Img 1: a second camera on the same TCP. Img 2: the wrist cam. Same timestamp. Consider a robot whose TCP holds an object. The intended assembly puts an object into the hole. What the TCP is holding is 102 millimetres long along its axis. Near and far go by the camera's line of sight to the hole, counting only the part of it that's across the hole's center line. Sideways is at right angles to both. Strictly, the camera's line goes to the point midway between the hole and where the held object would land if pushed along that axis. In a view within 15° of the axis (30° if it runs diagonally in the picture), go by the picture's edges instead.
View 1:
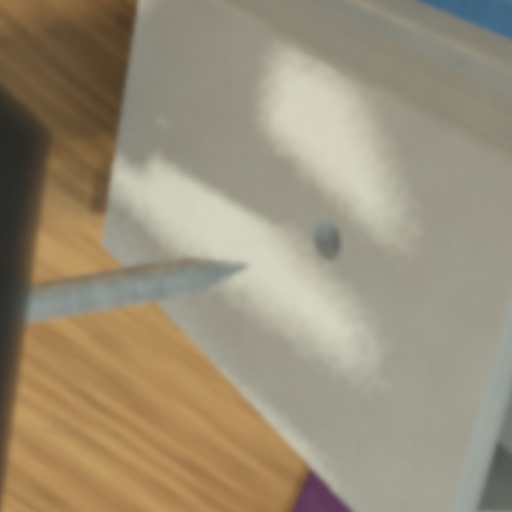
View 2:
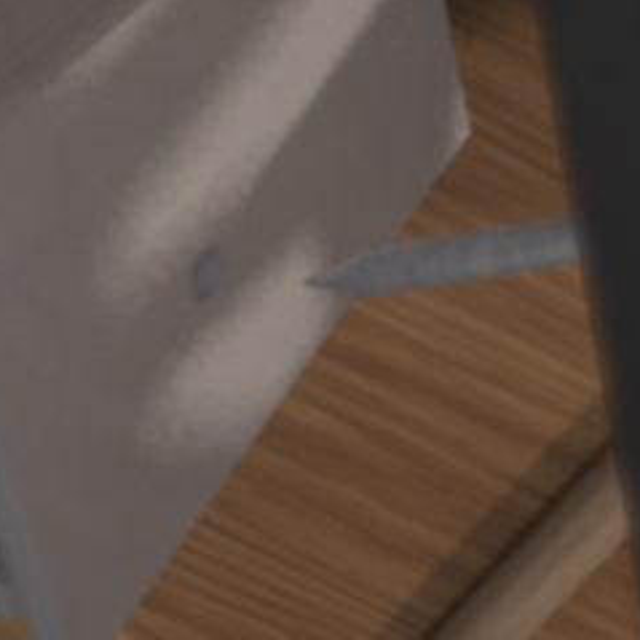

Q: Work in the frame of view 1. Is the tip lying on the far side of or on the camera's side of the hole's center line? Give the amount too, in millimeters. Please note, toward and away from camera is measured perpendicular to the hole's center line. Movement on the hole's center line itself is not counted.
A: 1.6 mm to the camera's side
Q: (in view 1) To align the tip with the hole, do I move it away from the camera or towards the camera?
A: away
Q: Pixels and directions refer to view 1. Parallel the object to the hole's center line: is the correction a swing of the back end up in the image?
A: yes
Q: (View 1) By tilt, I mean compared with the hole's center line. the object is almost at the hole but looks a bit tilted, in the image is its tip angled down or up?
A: its tip is angled up.
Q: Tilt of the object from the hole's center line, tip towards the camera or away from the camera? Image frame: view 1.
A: towards
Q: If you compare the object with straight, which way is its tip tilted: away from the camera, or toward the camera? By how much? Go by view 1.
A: Toward the camera, 5 degrees
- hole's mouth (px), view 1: (326,239)
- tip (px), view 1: (246,265)
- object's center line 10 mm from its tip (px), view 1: (140,284)
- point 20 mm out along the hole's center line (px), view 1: (119,244)
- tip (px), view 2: (306,282)
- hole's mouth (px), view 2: (207,273)
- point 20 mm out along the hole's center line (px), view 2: (473,266)
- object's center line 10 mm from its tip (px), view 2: (436,261)
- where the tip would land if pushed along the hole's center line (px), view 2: (183,285)
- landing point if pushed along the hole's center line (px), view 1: (342,263)
